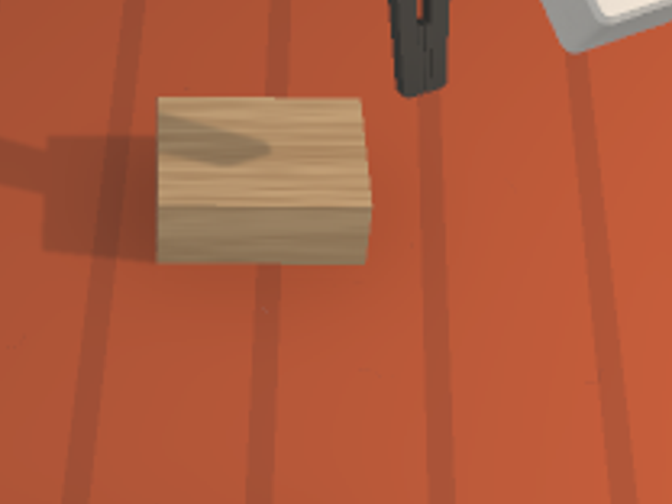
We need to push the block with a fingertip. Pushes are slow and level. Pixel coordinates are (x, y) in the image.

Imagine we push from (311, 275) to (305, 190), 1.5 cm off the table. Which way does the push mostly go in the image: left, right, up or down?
up

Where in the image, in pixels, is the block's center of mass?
(260, 179)

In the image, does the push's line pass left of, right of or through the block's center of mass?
Right of it

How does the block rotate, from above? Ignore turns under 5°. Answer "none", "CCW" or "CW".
CCW
